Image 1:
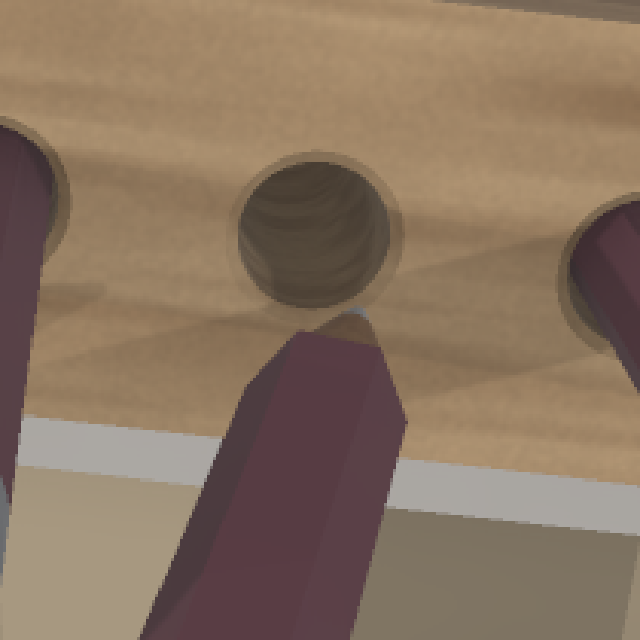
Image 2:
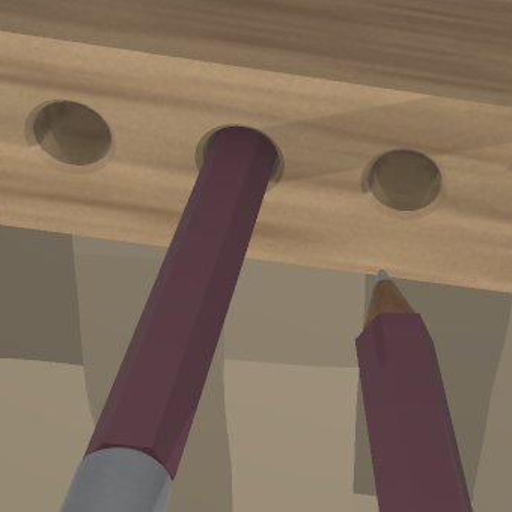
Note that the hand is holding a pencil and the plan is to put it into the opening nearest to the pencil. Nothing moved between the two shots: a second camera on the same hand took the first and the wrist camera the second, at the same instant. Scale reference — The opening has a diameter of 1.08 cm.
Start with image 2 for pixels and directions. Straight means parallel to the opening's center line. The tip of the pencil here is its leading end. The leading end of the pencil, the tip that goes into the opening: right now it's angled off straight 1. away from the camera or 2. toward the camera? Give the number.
1
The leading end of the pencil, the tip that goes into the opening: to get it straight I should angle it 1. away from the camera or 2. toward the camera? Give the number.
2
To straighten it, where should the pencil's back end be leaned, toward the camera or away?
It should be leaned away from the camera.
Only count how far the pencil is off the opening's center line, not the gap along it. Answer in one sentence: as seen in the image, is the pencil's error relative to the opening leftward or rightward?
Its error is leftward.
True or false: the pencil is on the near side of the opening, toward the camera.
False
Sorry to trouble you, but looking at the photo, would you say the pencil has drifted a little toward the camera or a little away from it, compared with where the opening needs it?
away
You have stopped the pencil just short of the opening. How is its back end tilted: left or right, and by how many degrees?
Right, 11.3°
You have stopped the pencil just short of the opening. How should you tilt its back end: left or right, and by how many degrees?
Left, 11.3°
